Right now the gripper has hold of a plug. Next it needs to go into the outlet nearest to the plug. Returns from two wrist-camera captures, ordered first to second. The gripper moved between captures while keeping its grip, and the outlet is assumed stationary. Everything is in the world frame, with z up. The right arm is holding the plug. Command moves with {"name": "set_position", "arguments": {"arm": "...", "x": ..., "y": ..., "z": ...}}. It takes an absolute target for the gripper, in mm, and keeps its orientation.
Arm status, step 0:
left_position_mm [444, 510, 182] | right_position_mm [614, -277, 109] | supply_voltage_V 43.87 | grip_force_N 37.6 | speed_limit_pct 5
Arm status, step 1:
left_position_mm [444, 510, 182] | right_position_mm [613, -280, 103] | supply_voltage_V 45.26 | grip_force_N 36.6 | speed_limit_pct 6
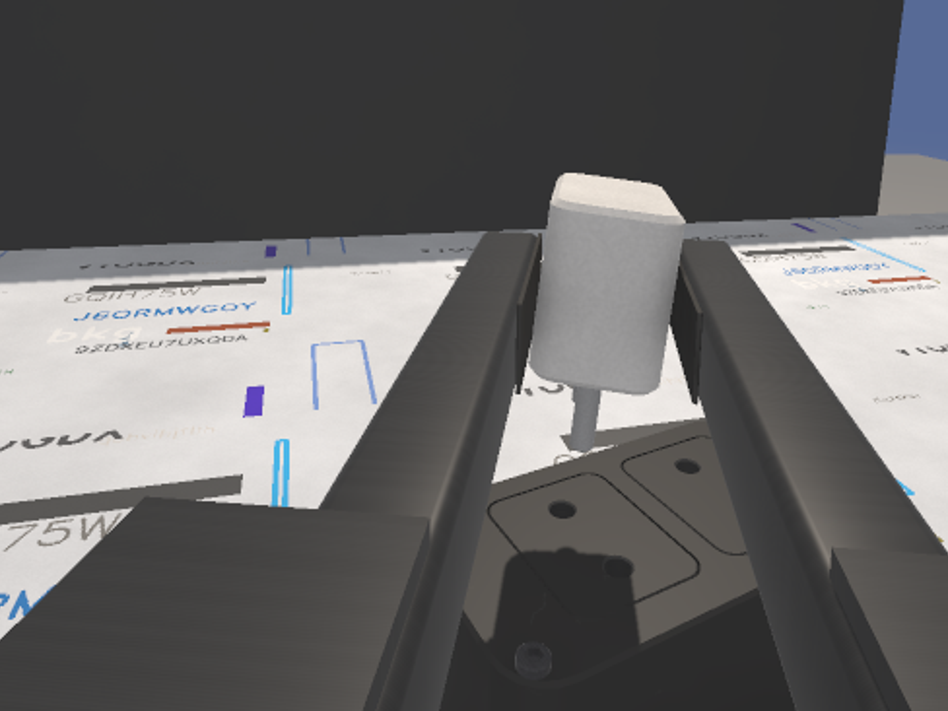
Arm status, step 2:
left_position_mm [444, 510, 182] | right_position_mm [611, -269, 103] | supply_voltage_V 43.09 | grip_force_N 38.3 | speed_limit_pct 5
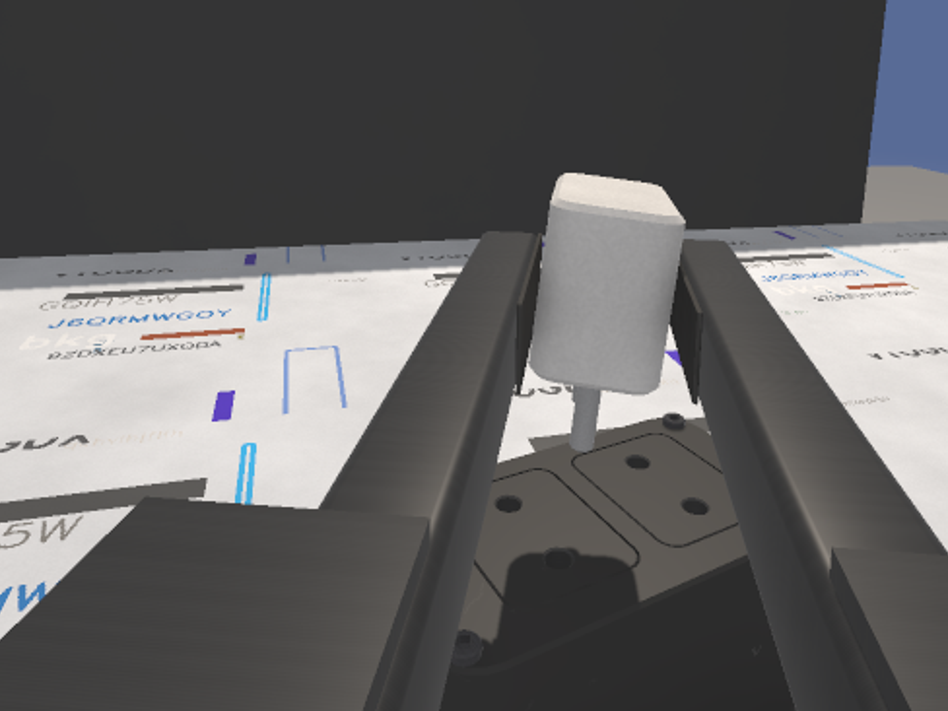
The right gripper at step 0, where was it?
[614, -277, 109]
